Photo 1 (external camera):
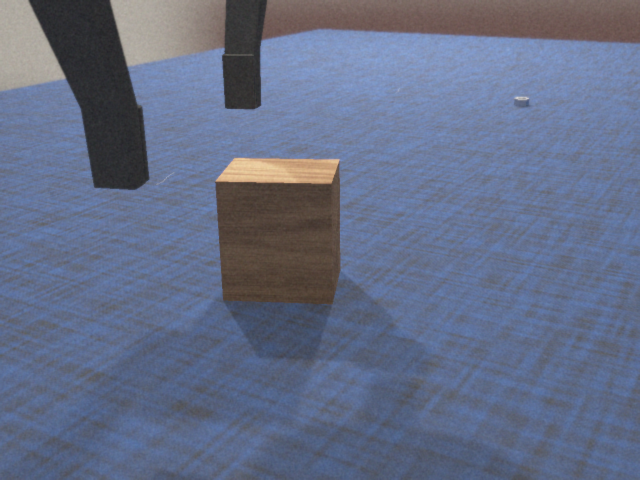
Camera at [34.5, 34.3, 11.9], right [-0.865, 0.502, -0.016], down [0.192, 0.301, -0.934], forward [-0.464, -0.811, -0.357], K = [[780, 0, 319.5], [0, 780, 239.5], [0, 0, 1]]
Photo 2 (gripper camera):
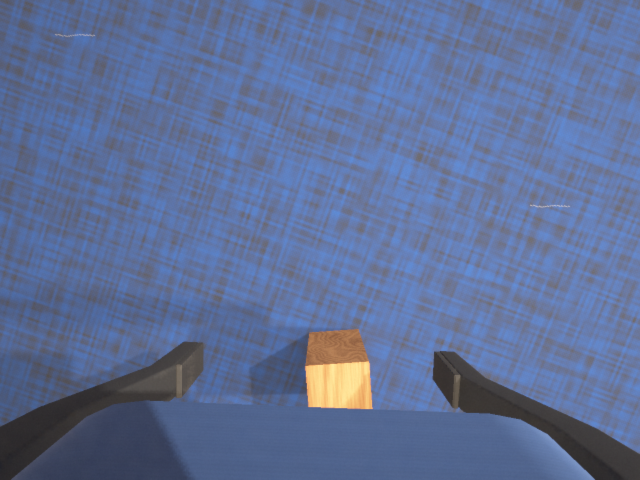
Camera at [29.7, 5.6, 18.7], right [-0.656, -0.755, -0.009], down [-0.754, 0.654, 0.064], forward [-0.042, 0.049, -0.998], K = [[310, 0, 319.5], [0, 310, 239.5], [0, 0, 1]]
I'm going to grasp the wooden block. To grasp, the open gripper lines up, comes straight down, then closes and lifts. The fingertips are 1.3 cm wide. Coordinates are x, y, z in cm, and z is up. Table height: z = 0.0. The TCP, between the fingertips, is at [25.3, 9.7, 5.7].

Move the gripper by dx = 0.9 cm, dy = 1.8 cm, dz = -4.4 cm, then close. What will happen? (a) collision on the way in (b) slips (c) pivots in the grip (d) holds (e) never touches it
b
